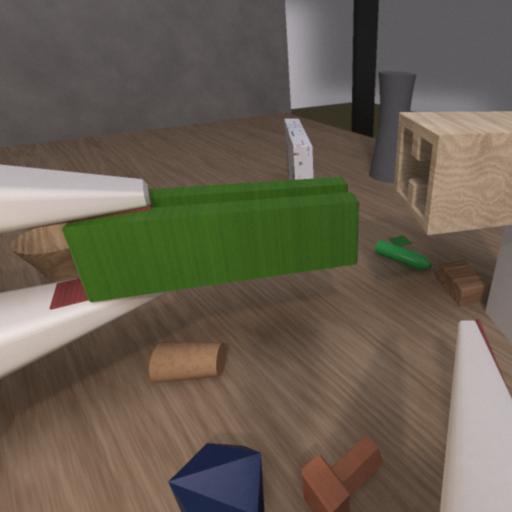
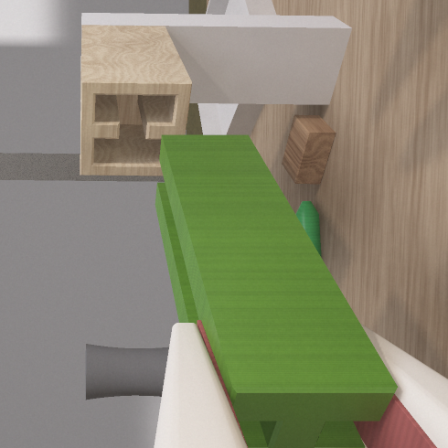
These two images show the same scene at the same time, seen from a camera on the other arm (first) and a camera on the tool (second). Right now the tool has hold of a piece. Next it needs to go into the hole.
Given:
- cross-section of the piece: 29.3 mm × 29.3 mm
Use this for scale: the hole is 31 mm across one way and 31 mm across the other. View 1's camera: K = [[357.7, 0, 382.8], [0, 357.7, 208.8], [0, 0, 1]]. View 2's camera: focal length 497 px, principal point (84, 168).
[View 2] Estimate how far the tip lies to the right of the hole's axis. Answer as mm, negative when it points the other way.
20
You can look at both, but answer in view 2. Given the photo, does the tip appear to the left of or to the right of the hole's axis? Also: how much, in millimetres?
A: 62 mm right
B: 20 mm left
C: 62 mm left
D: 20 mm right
D
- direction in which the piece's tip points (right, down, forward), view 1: [0.95, -0.09, 0.31]
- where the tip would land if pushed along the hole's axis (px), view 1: (408, 212)
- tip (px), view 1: (350, 218)
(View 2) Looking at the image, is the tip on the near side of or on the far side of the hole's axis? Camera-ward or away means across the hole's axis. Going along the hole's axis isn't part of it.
far side
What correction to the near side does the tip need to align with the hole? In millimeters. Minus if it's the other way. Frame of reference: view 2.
7
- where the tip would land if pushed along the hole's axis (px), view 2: (185, 133)
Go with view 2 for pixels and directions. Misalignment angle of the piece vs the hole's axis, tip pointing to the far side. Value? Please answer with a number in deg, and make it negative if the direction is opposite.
0
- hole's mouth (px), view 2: (133, 131)
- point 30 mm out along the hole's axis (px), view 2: (140, 171)
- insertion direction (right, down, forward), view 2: [0.00, -0.53, 0.85]
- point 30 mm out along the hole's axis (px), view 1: (346, 174)
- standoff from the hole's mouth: 28 mm
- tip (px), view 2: (199, 170)
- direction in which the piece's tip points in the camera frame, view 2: [0.00, -0.53, 0.85]
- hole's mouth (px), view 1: (412, 170)
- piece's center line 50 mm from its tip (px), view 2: (235, 268)
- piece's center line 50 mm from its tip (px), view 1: (228, 230)
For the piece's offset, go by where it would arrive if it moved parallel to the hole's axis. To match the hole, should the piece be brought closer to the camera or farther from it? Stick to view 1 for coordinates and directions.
Closer
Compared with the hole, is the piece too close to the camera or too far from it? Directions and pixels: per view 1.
Too far
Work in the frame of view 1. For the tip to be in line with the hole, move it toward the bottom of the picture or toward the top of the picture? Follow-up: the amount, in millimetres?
up, 19 mm
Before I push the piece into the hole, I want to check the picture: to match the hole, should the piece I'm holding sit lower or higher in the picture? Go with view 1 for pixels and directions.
higher
